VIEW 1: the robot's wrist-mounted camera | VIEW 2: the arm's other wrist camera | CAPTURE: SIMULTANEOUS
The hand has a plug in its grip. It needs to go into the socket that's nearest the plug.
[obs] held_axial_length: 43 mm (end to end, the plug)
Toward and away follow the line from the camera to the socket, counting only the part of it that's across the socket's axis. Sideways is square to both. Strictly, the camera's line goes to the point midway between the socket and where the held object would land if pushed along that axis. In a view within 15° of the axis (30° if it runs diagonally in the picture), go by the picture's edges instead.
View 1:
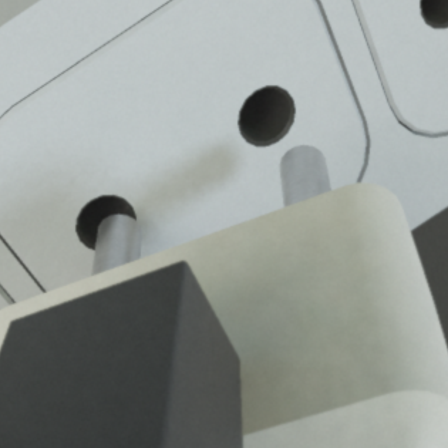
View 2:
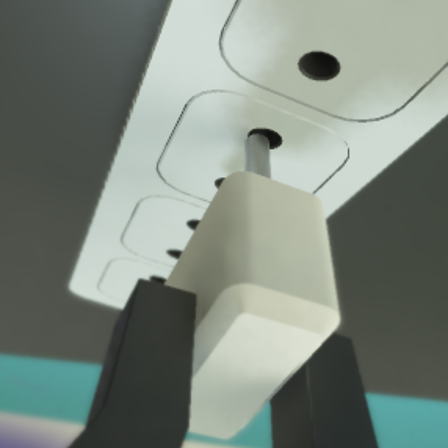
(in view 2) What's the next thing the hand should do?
Tilt the plug's tail end 9° left and 20° away from the camera, pivoting on its tip. Turn it 3° counterclockwise, as seen from its tail end. Shift the plug 1.4 mm right. Then guide it straight in.
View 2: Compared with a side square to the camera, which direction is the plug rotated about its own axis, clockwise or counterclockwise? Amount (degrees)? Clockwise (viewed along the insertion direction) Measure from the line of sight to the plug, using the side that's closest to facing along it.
clockwise, 24°
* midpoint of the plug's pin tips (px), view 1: [208, 197]
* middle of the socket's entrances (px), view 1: [186, 170]
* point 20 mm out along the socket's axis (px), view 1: [268, 267]
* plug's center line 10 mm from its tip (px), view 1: [208, 258]
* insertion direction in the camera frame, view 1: [-0.35, -0.57, 0.75]
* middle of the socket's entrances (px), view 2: [245, 164]
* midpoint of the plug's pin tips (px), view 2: [234, 180]
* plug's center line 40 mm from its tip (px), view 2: [234, 366]
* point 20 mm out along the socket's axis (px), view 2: [224, 259]
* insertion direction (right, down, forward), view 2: [0.20, -0.87, 0.44]
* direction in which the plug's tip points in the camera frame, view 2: [0.00, -0.70, 0.71]
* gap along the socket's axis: 4.2 mm
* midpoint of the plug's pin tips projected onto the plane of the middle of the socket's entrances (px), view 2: [238, 162]
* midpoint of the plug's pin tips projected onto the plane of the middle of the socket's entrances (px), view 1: [193, 180]
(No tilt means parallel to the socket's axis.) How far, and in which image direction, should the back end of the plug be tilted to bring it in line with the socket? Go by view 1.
20° to the right
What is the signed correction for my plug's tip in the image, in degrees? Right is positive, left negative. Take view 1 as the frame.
-20°
